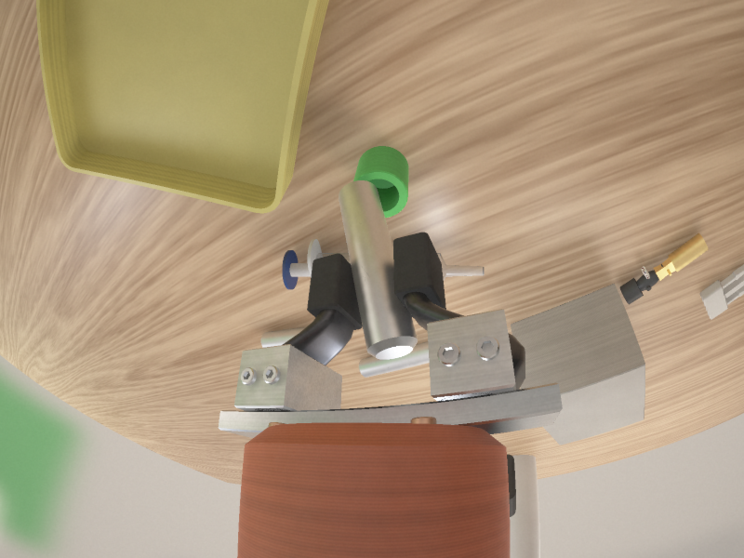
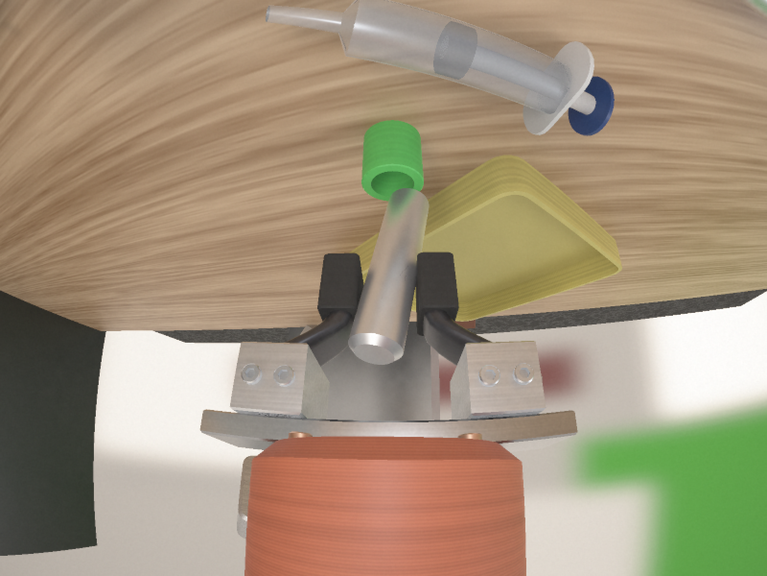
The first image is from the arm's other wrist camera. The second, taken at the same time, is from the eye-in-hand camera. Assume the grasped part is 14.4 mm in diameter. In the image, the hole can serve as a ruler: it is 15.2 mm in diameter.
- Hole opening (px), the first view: [379, 195]
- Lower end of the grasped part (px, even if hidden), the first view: [357, 191]
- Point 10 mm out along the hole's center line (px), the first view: [377, 211]
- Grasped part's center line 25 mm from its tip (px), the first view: [369, 244]
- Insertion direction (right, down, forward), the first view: [0.10, -0.73, 0.68]
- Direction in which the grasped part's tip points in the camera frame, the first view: [-0.19, -0.85, 0.50]
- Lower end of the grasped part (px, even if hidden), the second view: [409, 201]
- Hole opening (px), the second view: [392, 184]
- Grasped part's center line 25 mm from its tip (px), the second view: [398, 249]
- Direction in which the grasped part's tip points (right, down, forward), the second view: [0.19, -0.77, 0.61]
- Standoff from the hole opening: 2.8 mm
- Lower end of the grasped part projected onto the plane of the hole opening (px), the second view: [409, 194]
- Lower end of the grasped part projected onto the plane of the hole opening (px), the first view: [358, 187]
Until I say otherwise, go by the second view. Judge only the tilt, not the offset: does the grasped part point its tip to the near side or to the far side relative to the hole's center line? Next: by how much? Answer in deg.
18° to the far side
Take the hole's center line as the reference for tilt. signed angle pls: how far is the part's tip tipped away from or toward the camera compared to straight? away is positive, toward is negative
+18°
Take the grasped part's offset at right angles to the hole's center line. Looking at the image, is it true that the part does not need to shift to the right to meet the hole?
Yes
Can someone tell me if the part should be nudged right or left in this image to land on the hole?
It should be nudged left.
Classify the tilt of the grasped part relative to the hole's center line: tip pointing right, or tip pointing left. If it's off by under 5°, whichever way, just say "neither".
Right
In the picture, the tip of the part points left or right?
right
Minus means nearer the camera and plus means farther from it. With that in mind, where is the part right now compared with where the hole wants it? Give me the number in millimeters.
+6.4 mm
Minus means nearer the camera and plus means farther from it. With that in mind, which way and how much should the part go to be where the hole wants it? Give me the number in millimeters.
-6.4 mm
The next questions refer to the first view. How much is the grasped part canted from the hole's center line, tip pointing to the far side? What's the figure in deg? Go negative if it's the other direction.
-10
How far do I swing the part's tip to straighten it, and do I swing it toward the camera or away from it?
10°, away from the camera
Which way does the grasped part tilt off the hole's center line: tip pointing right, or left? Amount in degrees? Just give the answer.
18° left
